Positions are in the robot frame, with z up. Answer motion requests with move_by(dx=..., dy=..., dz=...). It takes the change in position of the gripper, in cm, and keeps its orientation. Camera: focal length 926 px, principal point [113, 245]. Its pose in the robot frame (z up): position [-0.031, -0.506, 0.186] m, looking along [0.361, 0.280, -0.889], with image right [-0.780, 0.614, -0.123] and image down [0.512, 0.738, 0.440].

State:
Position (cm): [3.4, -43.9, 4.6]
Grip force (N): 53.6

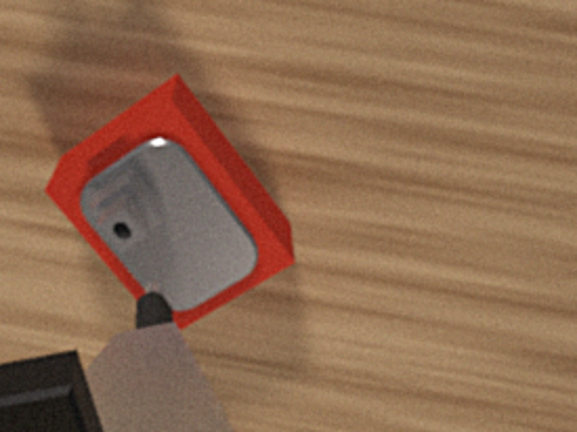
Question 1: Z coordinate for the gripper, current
4.6 cm
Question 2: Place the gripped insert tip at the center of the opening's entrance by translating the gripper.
move_by(dx=0.6, dy=-0.8, dz=-2.2)
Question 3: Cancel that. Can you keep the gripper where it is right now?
move_by(dx=0.0, dy=0.0, dz=0.0)
